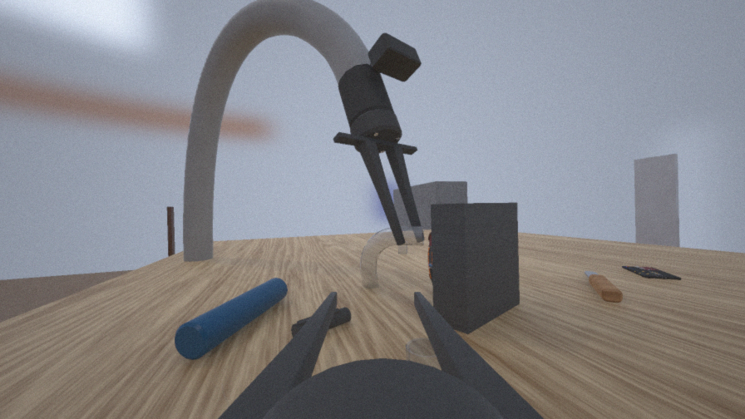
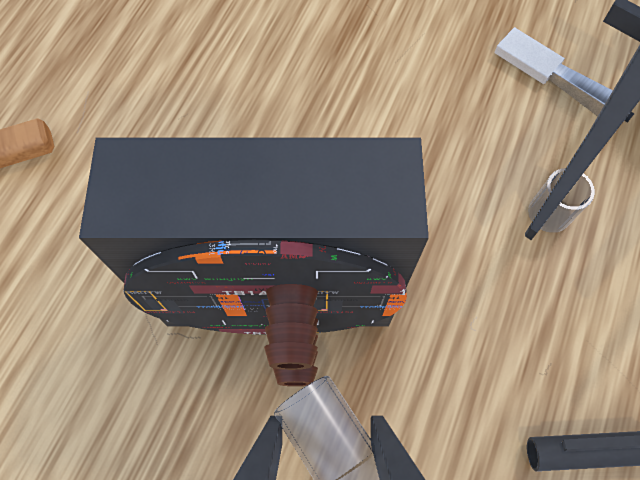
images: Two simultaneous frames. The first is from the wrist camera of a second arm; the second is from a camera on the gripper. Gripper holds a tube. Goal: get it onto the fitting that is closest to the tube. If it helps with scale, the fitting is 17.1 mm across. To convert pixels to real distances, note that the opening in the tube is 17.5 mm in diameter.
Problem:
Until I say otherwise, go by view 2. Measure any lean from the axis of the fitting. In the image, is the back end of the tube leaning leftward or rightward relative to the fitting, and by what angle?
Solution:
Rightward, 33.3°

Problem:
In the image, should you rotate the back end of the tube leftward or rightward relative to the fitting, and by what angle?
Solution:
Leftward, 33.3°

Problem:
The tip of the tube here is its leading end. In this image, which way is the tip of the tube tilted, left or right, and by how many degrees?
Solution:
Left, 33.3 degrees

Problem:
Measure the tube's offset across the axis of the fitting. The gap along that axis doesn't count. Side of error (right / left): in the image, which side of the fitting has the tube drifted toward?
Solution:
Right

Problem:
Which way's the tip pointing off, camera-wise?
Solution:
Away from the camera.

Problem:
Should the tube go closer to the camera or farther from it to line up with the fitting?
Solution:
Farther

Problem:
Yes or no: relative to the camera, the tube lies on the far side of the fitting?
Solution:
No

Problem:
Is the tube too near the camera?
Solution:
Yes
